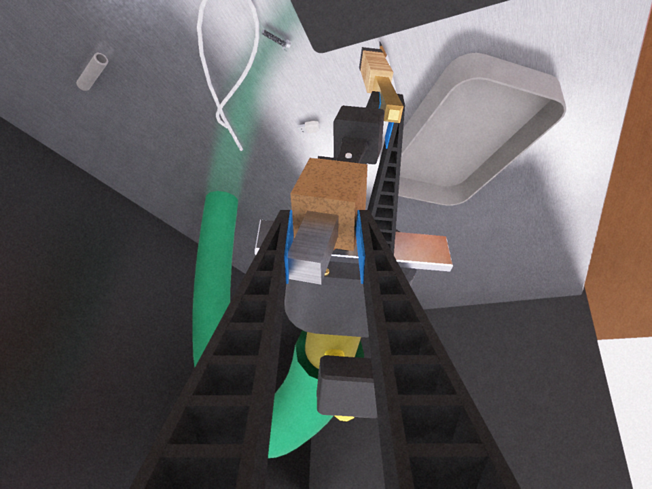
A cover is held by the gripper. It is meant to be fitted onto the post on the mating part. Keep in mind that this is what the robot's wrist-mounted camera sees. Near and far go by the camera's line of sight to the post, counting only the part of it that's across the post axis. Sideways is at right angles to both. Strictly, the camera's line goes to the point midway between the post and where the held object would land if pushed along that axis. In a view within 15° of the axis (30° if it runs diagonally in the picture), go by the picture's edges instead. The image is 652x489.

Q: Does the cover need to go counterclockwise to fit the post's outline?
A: No

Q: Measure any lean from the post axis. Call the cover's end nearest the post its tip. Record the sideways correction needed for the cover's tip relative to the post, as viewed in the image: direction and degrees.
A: Left, 16°

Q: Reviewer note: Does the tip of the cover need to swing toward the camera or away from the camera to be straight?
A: The tip needs to swing 2° away from the camera.

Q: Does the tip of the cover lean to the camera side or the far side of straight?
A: It leans to the camera side, by 2°.

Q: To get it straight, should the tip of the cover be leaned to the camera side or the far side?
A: Lean it 2° to the far side.

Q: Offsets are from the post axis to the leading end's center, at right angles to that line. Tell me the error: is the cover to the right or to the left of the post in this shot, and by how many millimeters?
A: To the left, 13.3 millimeters

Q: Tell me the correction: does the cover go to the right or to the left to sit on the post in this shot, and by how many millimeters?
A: To the right, 13.3 millimeters
